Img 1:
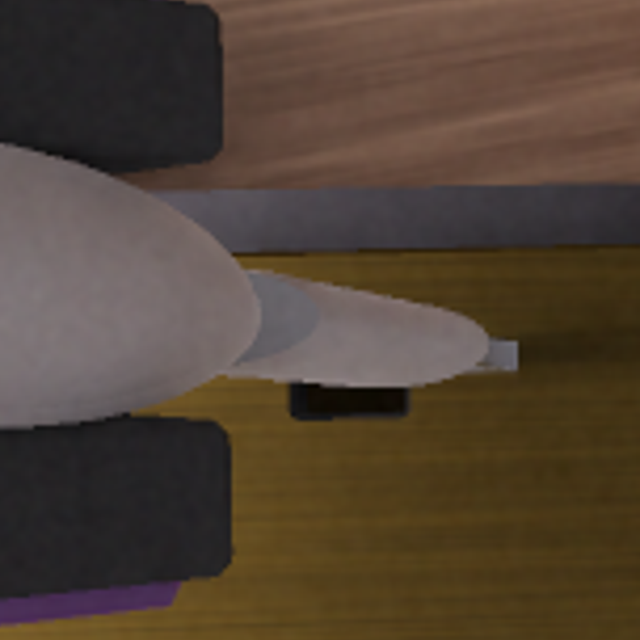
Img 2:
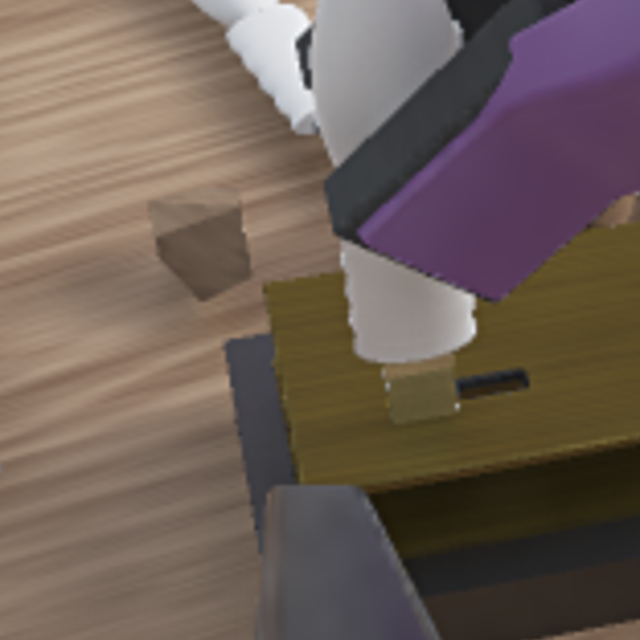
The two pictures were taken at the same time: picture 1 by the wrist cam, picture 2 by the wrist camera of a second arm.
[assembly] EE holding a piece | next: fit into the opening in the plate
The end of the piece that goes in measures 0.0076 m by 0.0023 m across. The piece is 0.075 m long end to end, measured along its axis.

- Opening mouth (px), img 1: (349, 397)
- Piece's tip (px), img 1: (466, 357)
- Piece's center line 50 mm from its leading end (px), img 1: (86, 301)
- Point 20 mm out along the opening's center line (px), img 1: (200, 412)
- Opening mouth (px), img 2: (492, 383)
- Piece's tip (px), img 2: (423, 411)
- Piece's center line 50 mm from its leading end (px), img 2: (393, 138)
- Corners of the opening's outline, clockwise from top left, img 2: (457, 381), (522, 370), (527, 386), (461, 398)
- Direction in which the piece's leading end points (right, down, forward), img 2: [0.08, 0.61, 0.79]
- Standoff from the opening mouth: 0.7 mm
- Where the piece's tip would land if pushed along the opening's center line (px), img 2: (423, 415)
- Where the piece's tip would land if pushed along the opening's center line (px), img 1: (469, 356)
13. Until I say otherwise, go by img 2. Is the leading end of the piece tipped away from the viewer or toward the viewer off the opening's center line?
Away
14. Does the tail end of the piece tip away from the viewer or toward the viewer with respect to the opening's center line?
Toward
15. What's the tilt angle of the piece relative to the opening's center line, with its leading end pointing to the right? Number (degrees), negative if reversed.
2
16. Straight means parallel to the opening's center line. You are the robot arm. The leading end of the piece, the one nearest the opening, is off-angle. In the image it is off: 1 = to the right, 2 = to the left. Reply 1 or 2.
1
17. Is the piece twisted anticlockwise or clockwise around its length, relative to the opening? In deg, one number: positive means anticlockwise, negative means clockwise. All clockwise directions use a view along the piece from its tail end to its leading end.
-1
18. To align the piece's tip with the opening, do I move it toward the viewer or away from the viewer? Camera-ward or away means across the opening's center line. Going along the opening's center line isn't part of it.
Away
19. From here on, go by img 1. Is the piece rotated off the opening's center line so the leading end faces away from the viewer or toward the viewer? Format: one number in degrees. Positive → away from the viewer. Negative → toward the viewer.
3
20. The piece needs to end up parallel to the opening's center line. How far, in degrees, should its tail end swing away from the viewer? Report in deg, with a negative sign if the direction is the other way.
3
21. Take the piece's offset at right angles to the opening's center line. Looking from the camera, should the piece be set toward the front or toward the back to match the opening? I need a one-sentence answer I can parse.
It should be set toward the back.
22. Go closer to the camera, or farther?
Farther.
